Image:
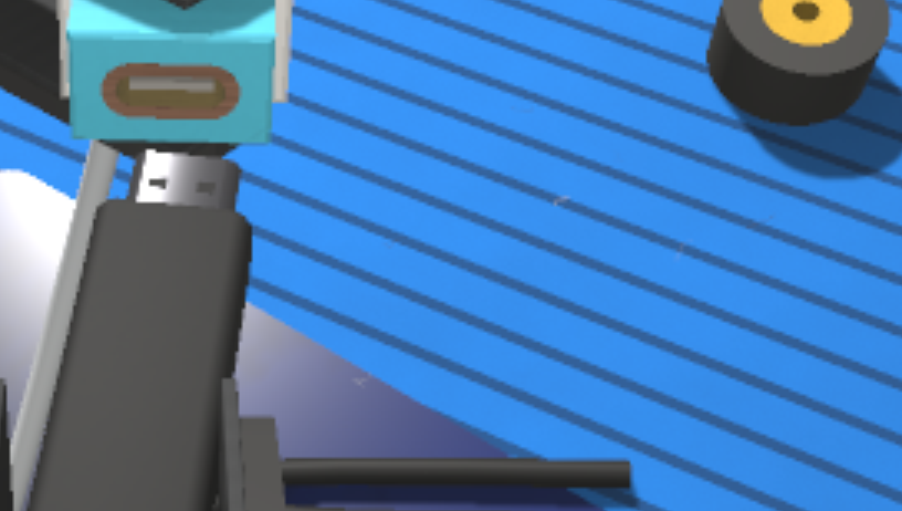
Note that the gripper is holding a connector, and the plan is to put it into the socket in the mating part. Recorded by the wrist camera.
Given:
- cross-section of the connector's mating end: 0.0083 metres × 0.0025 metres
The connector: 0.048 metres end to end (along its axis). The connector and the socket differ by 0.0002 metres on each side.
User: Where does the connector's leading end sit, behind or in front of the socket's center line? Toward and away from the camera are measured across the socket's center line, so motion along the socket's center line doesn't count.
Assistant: behind
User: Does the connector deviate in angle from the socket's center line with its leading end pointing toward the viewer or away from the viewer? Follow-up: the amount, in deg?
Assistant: 12° toward
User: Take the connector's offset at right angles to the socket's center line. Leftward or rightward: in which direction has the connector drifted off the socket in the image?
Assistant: Rightward
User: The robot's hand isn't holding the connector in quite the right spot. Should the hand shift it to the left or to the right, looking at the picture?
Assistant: It should shift it to the left.
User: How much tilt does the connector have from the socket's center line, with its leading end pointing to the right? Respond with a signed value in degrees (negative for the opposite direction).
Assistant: +6
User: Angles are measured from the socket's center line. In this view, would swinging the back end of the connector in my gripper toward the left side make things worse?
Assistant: Yes
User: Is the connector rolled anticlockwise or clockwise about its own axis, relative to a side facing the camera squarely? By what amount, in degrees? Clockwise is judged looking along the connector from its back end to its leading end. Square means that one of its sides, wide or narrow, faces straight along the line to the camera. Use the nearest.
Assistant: 8° anticlockwise
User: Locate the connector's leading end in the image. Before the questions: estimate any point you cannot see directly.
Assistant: [188, 163]
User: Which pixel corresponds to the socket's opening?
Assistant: [170, 91]
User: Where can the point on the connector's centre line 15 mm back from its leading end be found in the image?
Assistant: [158, 318]
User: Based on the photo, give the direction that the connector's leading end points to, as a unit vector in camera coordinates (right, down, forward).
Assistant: [0.16, -0.77, 0.62]
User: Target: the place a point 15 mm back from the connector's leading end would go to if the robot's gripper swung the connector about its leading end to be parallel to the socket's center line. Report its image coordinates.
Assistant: [181, 291]
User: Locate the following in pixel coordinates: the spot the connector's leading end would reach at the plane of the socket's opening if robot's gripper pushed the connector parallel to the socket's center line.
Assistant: [190, 124]
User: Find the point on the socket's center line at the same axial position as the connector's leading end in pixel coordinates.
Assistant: [167, 130]
